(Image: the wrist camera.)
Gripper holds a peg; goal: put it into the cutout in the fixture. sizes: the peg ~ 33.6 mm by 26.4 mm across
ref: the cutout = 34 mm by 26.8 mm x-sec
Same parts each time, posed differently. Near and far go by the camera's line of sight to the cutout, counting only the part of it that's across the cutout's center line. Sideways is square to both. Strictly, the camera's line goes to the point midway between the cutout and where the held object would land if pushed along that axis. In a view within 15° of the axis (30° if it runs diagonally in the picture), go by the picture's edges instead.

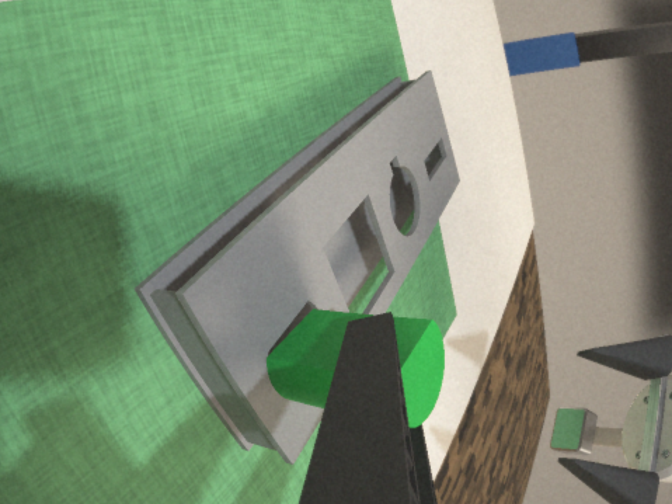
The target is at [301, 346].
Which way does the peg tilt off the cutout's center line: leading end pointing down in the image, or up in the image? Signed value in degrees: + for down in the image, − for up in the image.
-2
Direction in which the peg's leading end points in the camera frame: [-0.85, 0.05, 0.52]

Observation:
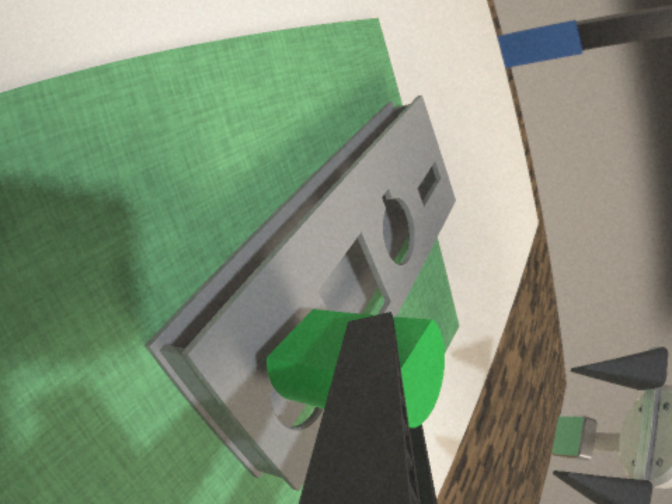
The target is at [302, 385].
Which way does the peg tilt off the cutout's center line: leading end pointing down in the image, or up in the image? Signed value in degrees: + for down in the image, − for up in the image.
-4
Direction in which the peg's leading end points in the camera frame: [-0.85, 0.05, 0.52]

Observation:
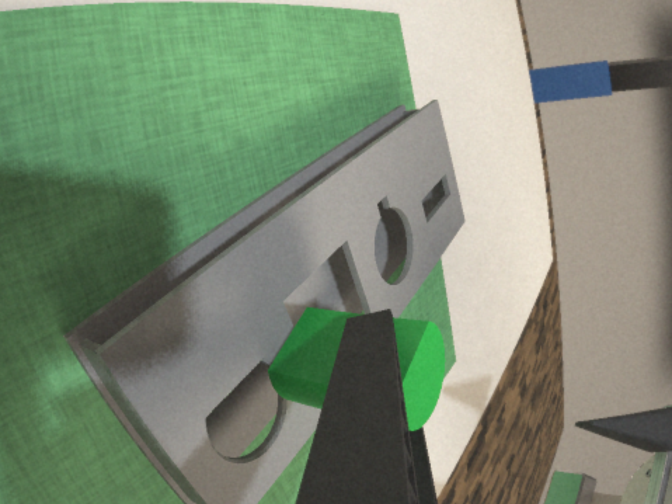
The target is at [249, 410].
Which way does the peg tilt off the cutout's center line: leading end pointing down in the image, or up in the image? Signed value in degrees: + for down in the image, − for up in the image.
-1
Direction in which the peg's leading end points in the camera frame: [-0.86, 0.03, 0.51]

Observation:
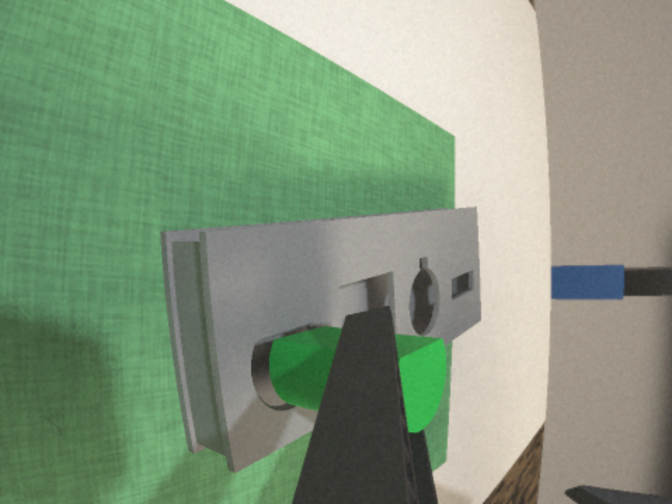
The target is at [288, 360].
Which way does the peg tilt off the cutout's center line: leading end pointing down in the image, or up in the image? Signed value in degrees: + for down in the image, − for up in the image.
0
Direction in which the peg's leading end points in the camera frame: [-0.85, 0.05, 0.52]

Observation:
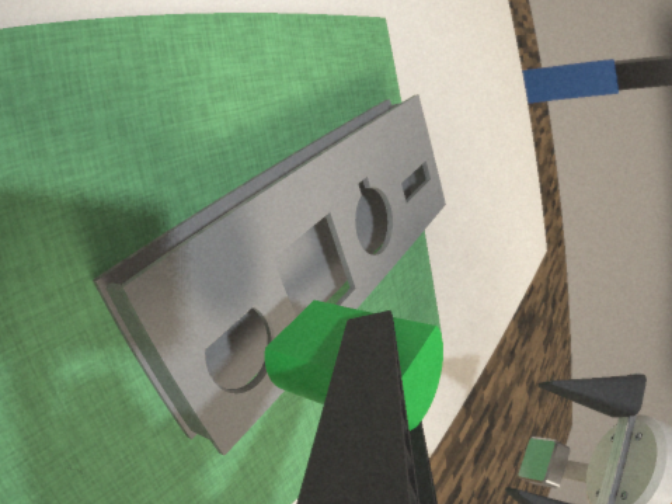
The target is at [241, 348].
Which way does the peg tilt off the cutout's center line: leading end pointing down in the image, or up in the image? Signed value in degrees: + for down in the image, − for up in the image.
-5
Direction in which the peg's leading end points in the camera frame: [-0.86, -0.07, 0.50]

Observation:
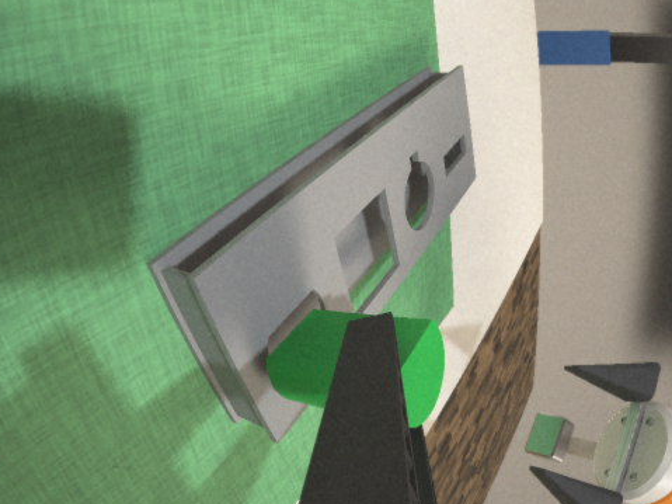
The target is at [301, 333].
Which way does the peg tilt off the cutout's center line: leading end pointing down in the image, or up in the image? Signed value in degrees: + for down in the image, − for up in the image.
6
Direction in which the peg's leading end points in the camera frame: [-0.85, 0.05, 0.52]

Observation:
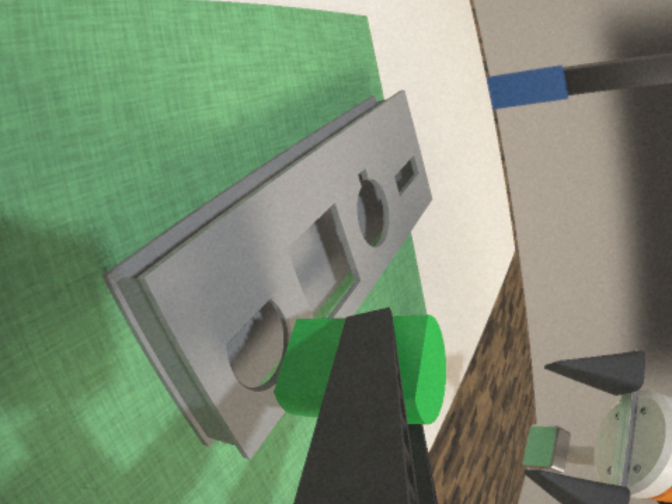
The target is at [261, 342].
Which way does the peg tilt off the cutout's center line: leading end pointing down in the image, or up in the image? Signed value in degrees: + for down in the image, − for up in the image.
3
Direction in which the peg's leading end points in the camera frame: [-0.92, 0.13, 0.37]

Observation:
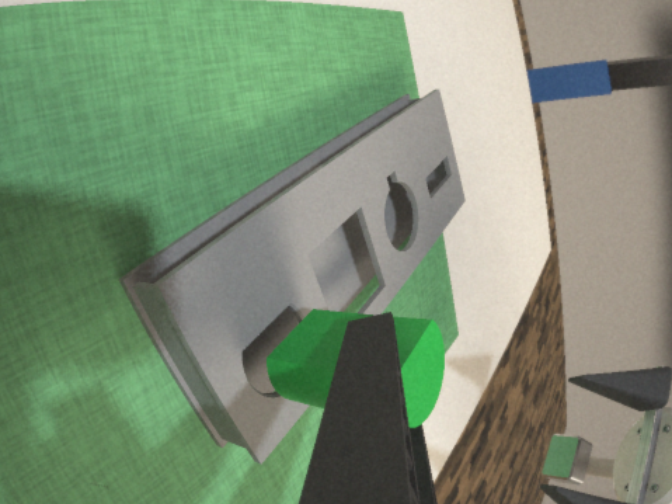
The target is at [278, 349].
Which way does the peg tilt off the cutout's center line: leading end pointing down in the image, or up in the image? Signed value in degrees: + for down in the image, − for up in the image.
0
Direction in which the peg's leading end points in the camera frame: [-0.85, 0.05, 0.52]
